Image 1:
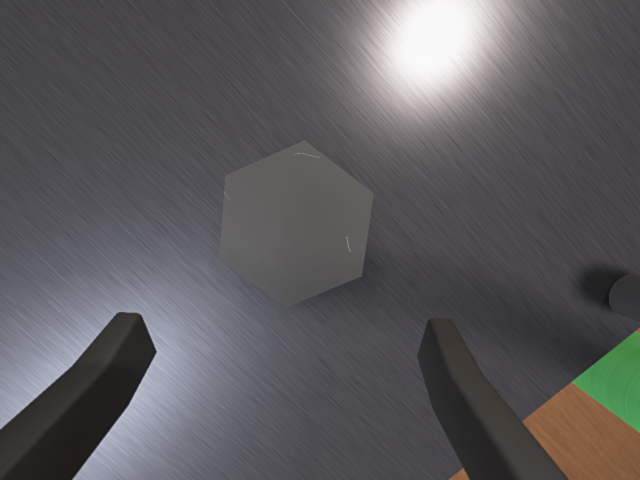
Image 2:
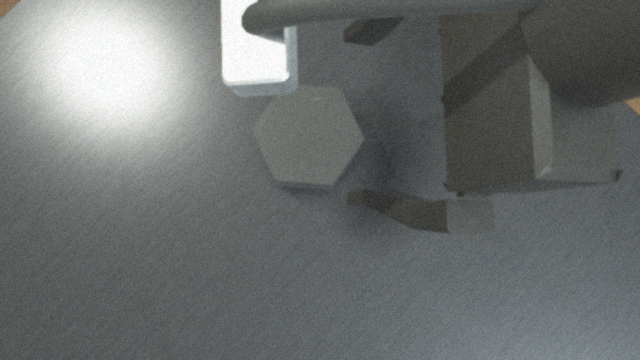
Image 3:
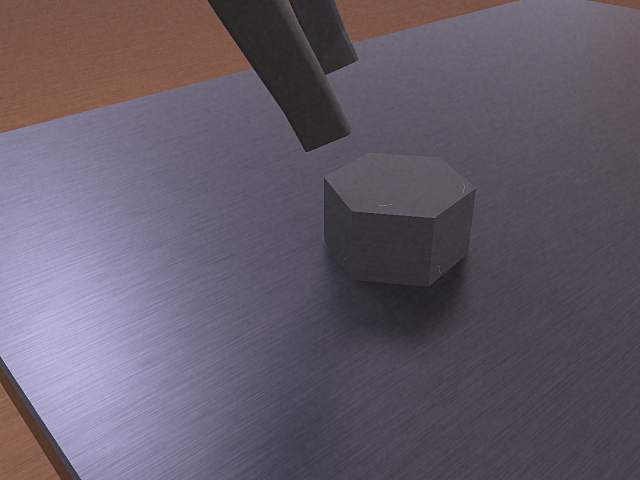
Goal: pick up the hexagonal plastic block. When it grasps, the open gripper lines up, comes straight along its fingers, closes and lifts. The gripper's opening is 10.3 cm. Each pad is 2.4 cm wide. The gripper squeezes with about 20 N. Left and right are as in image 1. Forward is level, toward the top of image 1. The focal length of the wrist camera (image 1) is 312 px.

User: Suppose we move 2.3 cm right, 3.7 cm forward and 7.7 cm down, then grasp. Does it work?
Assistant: No

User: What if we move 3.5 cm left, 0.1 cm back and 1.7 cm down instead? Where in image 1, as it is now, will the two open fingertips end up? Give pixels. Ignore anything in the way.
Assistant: (90, 318) and (328, 322)

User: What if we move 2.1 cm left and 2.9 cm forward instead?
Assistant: (86, 259) and (369, 265)
